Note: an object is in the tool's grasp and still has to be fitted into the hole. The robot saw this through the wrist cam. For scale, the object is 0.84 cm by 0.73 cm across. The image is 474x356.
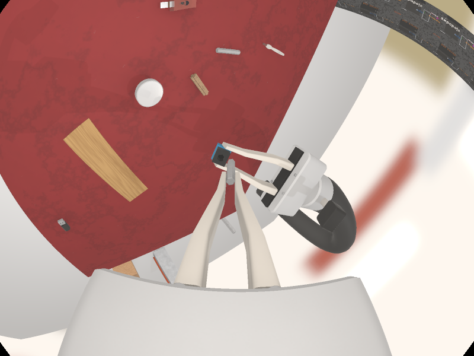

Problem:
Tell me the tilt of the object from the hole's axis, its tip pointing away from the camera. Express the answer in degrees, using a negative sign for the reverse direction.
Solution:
-3.8
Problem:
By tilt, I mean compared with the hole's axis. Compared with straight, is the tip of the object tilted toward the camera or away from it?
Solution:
The tip is tilted 3.8° toward the camera.
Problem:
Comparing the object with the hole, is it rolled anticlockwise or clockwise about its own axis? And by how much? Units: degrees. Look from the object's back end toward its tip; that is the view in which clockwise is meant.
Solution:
Unclear from this view: somewhere between 0.0 degrees and 34.0 degrees anticlockwise. A closer look or another angle would help.
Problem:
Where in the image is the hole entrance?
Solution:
(220, 158)
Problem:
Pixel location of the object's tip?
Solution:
(231, 161)
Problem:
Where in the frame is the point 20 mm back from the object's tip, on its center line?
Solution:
(230, 169)
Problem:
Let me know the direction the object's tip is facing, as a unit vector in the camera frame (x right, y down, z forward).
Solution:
[-0.01, -0.47, 0.88]
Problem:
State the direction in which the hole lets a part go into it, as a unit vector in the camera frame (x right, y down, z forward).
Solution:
[-0.04, -0.41, 0.91]
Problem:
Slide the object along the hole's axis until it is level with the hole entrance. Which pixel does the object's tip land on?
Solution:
(231, 158)
